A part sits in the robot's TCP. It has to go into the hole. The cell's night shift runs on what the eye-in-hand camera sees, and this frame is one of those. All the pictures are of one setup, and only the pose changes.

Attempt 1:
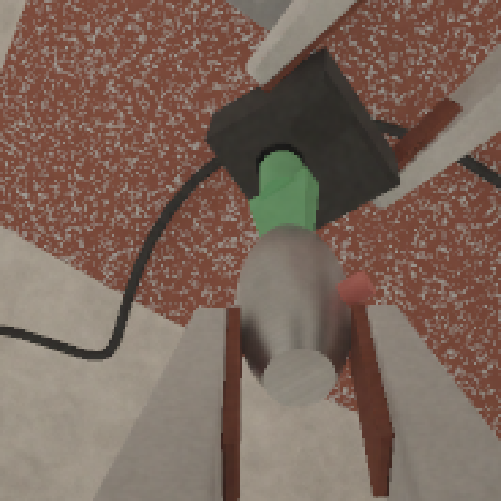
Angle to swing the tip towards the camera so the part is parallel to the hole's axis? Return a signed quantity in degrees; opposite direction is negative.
5
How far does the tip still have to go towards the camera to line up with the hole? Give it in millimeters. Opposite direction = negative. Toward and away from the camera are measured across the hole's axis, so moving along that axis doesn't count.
-3.7
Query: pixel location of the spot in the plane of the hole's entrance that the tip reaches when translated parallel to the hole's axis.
(284, 149)

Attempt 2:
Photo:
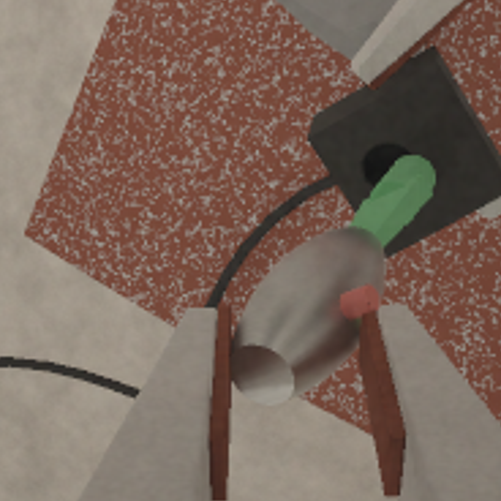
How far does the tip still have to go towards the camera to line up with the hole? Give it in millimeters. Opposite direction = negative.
0.6
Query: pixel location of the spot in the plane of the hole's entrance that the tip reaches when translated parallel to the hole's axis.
(413, 170)

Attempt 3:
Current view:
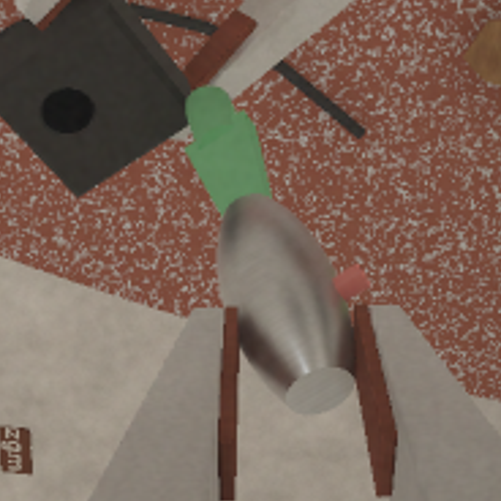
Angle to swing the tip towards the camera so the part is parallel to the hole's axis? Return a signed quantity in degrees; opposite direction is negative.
0
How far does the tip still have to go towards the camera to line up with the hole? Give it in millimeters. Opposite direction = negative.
5.2
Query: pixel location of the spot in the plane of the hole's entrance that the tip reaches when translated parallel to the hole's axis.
(207, 104)

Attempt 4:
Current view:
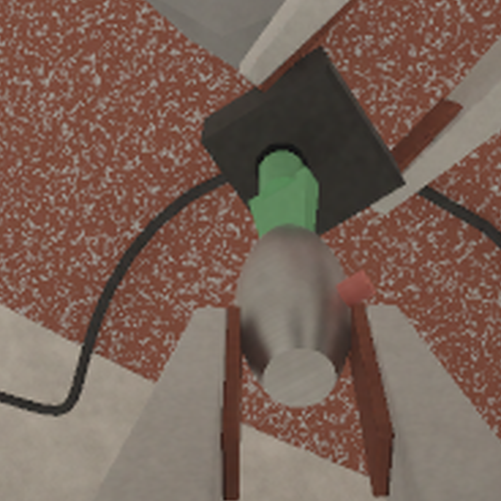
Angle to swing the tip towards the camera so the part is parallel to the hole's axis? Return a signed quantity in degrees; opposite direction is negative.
0
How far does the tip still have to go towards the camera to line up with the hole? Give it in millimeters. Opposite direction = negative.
0.0
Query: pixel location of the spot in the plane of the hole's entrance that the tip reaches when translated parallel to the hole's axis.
(281, 167)
